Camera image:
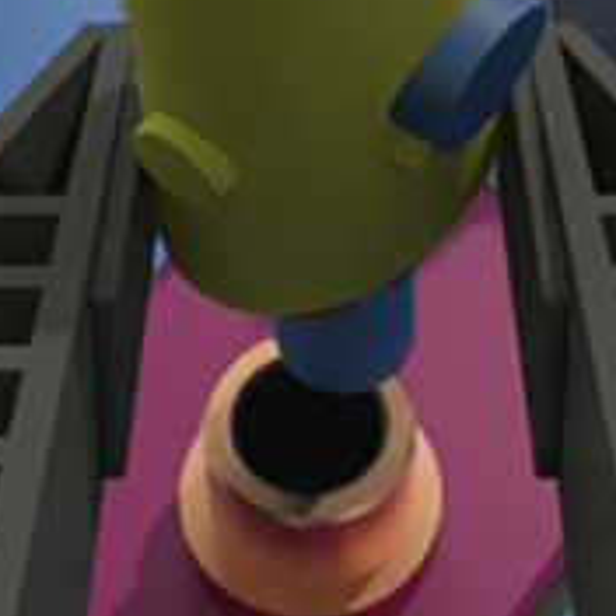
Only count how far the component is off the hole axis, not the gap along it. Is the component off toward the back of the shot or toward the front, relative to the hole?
Toward the back
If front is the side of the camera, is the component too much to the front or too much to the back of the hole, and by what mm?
Too much to the back, 5 mm.
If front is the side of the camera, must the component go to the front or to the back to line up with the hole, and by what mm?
To the front, 5 mm.
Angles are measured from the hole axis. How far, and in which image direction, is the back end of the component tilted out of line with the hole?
2° to the left
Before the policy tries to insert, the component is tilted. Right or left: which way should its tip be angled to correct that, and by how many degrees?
Left, 2 degrees
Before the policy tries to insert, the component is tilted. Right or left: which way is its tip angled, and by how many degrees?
Right, 2 degrees
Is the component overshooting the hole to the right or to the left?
right
